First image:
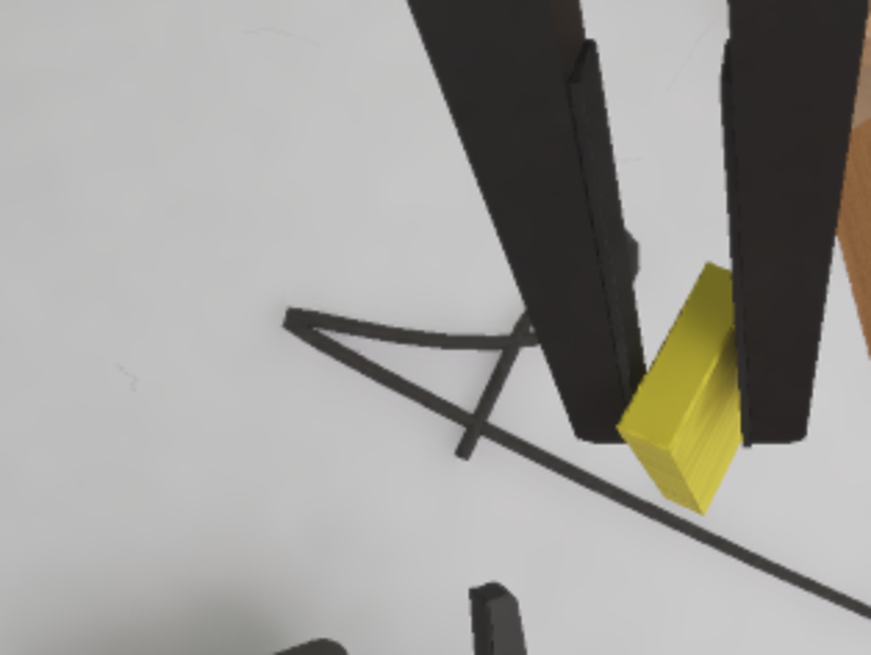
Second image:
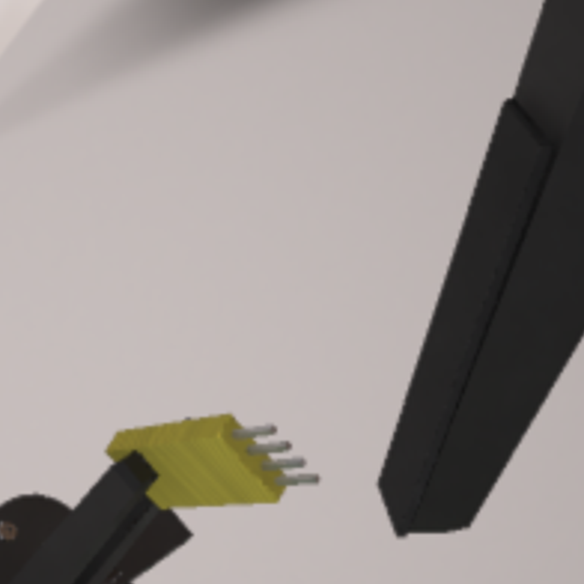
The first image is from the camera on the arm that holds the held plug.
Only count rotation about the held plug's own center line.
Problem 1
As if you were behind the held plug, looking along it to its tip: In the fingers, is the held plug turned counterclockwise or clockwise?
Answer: Clockwise
